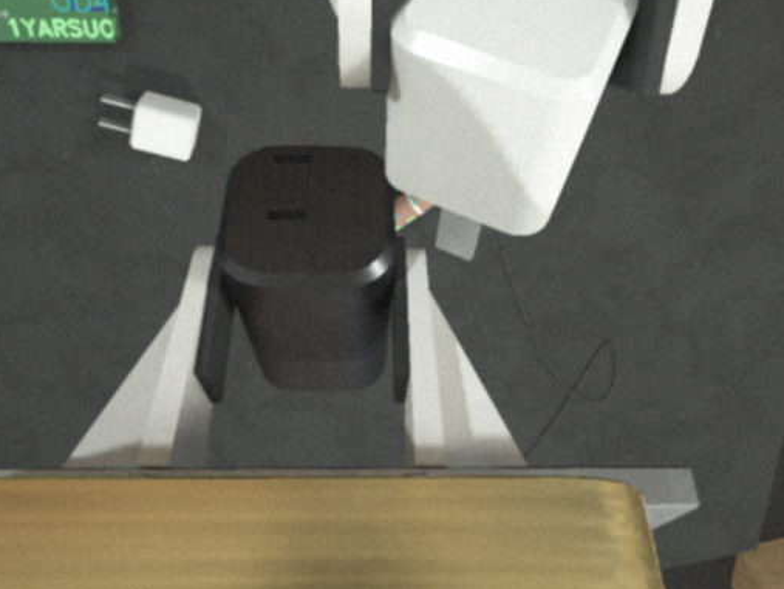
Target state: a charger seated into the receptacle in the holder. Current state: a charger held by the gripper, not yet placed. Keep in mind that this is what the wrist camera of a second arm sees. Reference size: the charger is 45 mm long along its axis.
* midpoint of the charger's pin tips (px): (468, 223)
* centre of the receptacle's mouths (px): (290, 185)
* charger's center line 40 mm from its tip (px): (511, 34)
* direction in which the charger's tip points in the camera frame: [-0.03, 0.52, 0.85]
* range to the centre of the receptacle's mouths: 11.5 cm
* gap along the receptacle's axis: 0.5 mm
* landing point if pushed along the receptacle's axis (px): (467, 225)
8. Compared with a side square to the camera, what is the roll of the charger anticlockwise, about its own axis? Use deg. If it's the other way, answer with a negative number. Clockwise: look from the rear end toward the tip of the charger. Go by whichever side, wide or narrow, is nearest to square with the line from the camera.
-11
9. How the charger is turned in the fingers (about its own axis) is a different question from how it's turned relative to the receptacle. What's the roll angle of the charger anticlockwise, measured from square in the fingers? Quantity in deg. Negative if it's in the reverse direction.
-26
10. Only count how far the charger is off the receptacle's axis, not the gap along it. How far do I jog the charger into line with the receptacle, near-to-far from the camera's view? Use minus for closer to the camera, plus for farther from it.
+7.4 mm
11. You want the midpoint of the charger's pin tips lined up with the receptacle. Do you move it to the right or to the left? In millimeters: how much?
left, 31.5 mm
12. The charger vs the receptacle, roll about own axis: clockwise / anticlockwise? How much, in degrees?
clockwise, 26 degrees
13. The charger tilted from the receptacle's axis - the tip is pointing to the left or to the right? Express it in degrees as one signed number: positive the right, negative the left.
+1
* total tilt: 1 degree
